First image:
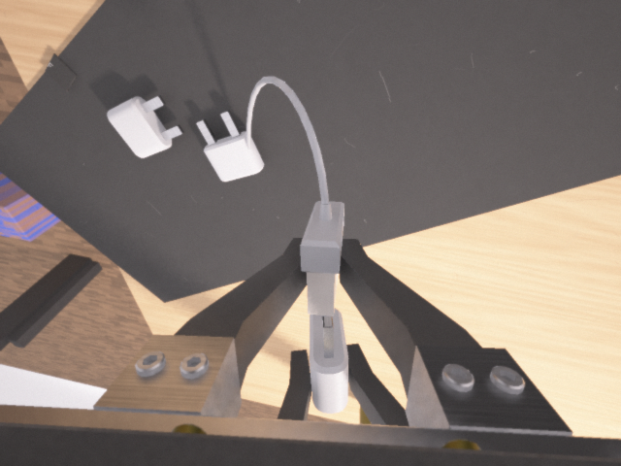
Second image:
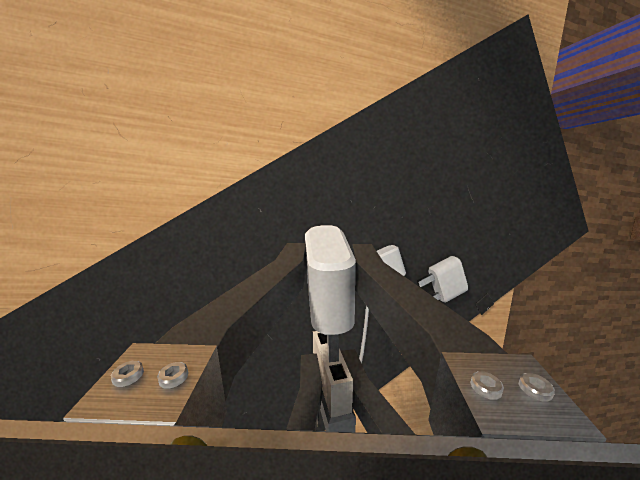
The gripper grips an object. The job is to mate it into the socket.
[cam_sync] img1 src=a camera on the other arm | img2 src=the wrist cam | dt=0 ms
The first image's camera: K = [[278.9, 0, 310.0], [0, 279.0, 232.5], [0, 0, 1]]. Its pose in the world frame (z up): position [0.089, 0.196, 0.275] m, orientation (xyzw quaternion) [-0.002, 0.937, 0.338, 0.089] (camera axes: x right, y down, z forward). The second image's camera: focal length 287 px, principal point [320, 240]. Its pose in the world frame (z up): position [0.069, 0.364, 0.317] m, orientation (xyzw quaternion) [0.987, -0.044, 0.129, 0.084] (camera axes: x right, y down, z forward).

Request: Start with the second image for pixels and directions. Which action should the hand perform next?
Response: Twist the object 9° anticlockwise, as seen from its tail end. Then push it straight in.

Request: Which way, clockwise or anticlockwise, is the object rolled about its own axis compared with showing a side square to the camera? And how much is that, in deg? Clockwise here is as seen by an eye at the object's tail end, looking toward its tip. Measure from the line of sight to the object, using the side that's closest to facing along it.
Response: 6° anticlockwise

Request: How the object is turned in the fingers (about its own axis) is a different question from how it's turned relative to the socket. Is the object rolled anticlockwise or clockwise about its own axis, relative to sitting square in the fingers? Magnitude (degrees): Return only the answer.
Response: 7° anticlockwise

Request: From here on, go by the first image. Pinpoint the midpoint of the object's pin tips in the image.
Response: [326, 302]

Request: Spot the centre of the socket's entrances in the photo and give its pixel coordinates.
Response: [325, 286]

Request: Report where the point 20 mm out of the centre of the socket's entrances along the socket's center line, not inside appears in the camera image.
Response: [325, 321]

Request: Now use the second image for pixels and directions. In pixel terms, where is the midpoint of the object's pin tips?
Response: [329, 338]

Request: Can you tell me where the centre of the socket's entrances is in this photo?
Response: [330, 353]

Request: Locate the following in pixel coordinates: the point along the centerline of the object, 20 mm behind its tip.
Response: [329, 301]

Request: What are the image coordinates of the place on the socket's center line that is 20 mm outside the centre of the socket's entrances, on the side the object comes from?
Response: [331, 317]

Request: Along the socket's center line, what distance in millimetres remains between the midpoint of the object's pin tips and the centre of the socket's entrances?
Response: 8.9 mm

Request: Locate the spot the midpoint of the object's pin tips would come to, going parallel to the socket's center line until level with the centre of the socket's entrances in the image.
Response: [329, 353]

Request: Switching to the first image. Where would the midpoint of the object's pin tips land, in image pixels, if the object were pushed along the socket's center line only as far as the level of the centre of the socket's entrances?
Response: [326, 286]
